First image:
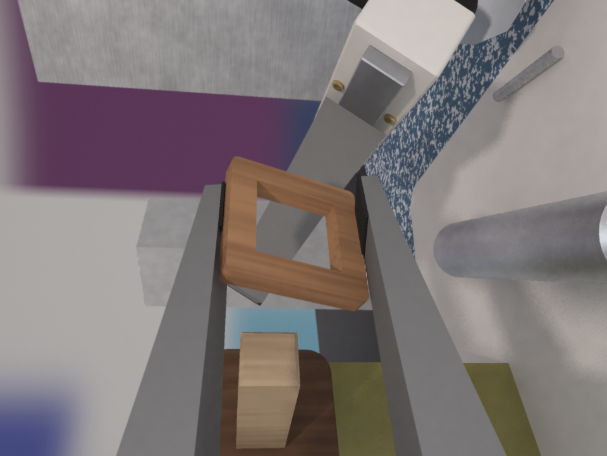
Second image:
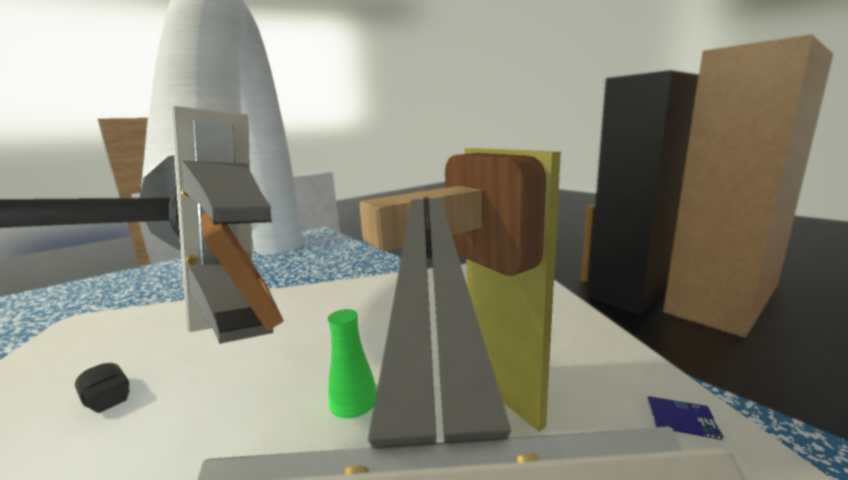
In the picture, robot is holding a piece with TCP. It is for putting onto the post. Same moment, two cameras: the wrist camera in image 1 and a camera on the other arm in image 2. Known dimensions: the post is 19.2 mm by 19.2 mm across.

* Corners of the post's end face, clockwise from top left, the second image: [359, 204], [375, 210], [379, 248], [363, 239]
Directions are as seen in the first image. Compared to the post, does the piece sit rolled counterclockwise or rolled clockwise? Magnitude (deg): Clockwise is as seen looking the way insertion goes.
0 degrees
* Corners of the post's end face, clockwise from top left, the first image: [244, 333], [294, 333], [296, 380], [243, 380]
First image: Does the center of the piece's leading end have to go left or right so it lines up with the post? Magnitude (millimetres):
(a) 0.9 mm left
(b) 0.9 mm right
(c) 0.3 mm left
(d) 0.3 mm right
a
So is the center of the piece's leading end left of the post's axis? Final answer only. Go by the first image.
No
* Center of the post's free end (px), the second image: [368, 226]
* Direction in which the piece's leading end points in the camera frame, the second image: [0.79, -0.49, 0.38]
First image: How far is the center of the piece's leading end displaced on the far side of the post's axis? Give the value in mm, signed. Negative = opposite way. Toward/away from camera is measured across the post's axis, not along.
8.0
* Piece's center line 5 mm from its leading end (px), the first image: [297, 226]
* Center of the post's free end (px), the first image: [269, 356]
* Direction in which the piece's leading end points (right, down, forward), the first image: [-0.43, 0.60, 0.68]
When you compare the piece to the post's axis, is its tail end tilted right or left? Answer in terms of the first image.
Right
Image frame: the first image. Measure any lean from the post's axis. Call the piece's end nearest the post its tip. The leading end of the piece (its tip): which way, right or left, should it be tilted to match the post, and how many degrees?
Right, 19°
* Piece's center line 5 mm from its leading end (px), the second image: [234, 269]
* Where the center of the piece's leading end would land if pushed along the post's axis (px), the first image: [275, 335]
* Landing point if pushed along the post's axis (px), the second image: [377, 234]
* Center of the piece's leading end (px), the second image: [248, 261]
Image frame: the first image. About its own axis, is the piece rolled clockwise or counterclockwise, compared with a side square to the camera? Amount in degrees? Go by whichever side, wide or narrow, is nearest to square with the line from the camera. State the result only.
28 degrees counterclockwise
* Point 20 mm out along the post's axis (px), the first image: [274, 323]
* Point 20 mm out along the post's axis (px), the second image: [324, 235]
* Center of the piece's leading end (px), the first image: [289, 238]
